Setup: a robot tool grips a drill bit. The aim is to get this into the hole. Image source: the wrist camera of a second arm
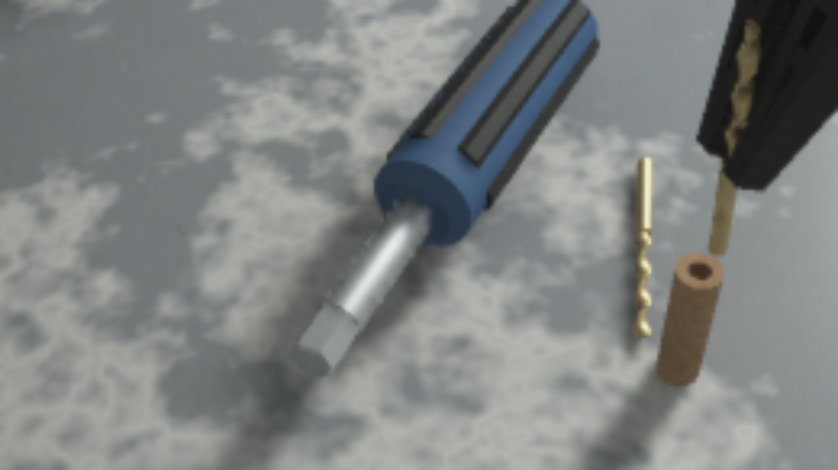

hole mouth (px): [699, 270]
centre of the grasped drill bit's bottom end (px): [717, 249]
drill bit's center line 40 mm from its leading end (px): [745, 71]
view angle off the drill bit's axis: 38°
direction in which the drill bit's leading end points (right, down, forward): [-0.01, 0.46, 0.89]
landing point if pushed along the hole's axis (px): [713, 267]
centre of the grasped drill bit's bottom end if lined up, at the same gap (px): [703, 253]

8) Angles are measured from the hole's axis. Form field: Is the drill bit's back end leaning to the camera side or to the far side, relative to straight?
The back end leans 8° to the camera side.

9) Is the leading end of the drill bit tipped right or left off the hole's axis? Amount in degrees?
right, 3°

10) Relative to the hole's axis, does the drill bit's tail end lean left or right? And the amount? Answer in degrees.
left, 3°

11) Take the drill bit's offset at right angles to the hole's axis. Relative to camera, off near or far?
Far
